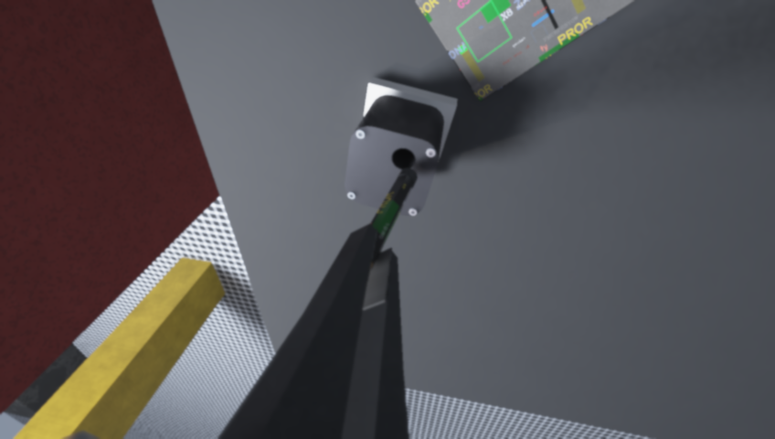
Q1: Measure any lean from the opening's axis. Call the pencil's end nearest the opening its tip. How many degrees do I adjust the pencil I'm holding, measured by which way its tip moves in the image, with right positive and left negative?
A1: -7°
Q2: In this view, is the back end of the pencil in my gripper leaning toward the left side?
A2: Yes
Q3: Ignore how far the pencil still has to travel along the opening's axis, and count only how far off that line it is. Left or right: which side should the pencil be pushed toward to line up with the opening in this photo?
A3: left
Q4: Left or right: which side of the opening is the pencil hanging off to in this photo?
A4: right
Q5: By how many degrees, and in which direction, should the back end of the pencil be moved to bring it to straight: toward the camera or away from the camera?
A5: 2°, away from the camera
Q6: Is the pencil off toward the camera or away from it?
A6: away
